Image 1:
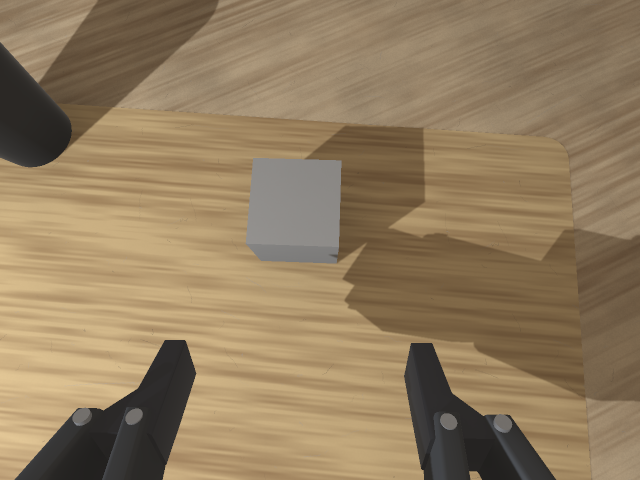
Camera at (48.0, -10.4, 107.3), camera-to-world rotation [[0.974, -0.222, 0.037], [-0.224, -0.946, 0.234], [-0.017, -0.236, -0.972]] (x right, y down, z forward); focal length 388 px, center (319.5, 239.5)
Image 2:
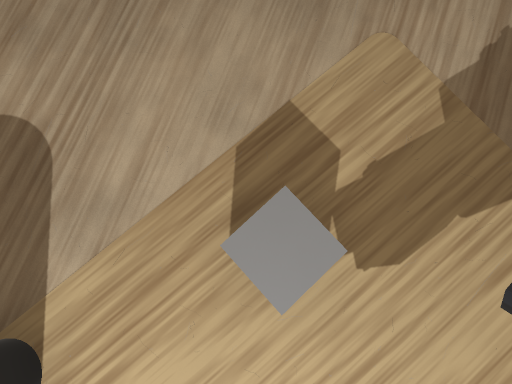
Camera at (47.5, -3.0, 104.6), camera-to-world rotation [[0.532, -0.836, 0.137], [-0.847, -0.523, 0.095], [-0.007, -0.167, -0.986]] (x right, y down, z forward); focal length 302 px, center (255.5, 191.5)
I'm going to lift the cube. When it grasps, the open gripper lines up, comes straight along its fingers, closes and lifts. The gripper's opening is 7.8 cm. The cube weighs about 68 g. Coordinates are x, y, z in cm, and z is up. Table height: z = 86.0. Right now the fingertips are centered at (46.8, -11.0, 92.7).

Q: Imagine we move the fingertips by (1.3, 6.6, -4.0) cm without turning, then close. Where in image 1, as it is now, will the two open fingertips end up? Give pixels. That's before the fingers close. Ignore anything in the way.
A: (223, 214) and (379, 215)

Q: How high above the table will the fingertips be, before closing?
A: 2.7 cm

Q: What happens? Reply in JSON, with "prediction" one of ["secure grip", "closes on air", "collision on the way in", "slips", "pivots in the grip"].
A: {"prediction": "secure grip"}
